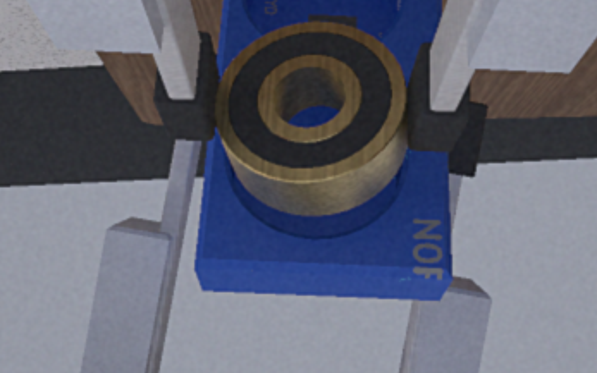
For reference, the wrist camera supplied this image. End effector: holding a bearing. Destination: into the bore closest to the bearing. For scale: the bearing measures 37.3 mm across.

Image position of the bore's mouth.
(316, 151)

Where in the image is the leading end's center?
(317, 134)

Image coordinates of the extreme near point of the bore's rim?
(311, 233)

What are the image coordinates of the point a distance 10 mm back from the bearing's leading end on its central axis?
(311, 107)

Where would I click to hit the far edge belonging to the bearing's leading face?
(323, 61)

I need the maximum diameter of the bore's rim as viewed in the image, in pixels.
174 px

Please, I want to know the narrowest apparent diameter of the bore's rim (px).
155 px

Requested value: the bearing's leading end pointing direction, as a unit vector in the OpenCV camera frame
[0.11, 0.51, 0.86]

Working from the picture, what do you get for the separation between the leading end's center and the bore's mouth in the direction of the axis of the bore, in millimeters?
8.3 mm

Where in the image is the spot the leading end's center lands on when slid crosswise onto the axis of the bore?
(317, 134)

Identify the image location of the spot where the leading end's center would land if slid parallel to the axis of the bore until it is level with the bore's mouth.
(316, 152)

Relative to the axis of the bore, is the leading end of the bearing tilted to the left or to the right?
right

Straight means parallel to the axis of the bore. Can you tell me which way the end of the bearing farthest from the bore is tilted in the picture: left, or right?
Left

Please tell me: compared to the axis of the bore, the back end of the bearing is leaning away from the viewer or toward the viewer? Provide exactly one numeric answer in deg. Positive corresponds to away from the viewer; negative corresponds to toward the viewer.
4

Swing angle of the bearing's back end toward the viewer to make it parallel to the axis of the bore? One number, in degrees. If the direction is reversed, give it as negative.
4
